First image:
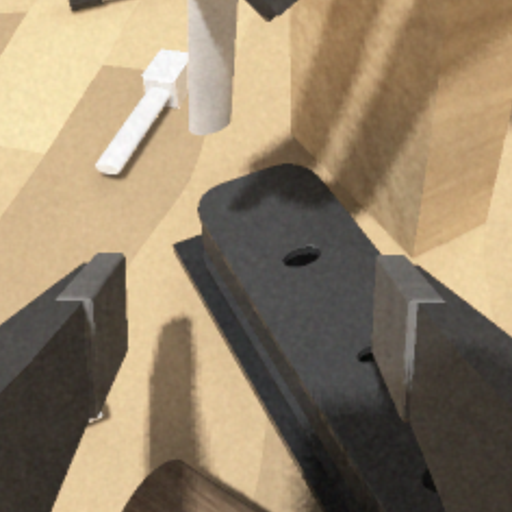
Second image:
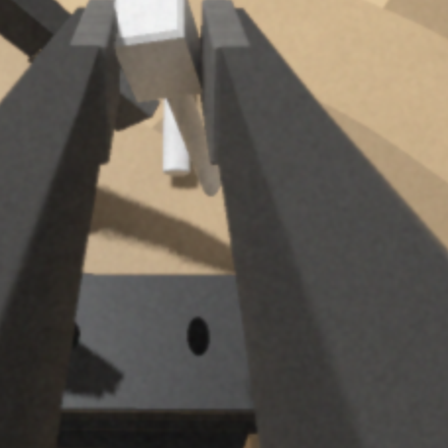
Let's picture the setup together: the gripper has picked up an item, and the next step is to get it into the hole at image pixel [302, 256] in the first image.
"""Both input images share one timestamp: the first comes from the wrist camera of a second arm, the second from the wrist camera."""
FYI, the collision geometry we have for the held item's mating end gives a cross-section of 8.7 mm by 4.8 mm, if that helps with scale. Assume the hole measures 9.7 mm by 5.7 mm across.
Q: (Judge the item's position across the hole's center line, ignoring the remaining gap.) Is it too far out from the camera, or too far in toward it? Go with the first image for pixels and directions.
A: Too far in toward the camera, 6.7 mm.
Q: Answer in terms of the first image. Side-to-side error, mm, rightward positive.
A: -18.6 mm
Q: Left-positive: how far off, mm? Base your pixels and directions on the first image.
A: 18.6 mm
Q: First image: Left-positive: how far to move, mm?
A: -18.6 mm
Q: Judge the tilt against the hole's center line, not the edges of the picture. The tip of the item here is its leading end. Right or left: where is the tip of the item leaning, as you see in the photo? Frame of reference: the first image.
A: left
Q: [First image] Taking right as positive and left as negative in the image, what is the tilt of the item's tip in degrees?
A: -5°
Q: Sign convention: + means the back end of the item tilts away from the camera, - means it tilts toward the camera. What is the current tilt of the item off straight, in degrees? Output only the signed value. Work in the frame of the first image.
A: -13
